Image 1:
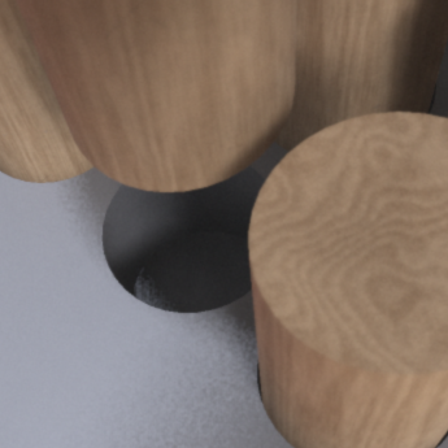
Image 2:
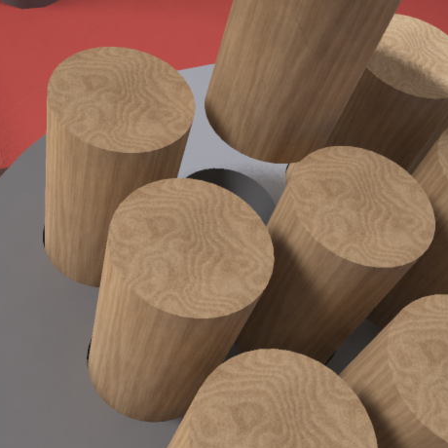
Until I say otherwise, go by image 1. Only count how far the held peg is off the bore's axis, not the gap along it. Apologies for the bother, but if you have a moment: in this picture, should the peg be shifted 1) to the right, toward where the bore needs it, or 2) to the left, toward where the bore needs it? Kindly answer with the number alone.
2

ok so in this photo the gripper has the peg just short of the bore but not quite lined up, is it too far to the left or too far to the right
too far to the right

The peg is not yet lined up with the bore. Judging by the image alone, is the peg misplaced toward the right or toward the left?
Toward the right
